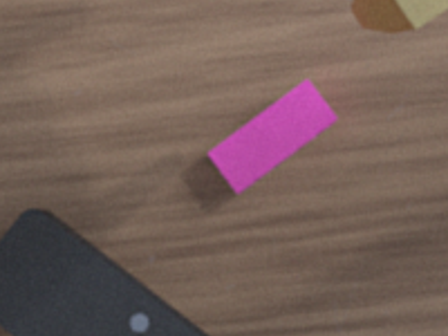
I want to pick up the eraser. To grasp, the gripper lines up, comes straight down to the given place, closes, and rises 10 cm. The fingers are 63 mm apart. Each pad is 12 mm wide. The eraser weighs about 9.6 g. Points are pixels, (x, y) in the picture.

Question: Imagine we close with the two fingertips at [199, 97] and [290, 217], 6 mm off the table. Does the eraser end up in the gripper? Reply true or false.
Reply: true
